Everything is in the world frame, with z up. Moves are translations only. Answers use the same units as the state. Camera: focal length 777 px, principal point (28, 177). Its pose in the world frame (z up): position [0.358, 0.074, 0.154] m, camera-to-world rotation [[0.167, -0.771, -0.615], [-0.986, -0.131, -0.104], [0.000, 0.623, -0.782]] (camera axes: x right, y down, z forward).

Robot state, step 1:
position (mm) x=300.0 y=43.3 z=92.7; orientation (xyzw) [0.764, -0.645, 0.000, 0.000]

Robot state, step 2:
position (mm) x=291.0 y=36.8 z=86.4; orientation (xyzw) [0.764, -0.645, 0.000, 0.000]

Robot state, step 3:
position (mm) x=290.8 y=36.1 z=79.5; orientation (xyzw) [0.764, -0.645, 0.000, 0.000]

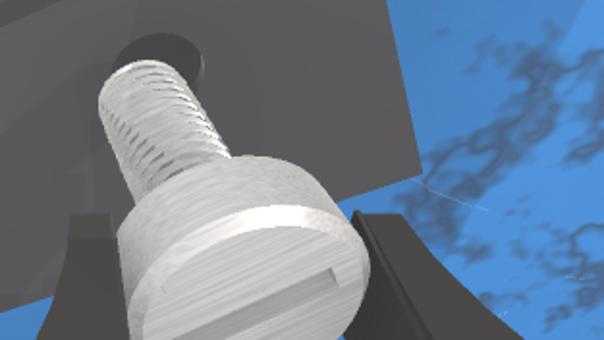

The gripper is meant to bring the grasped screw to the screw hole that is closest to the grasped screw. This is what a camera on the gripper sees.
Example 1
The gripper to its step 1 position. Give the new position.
x=300.0 y=43.3 z=92.7
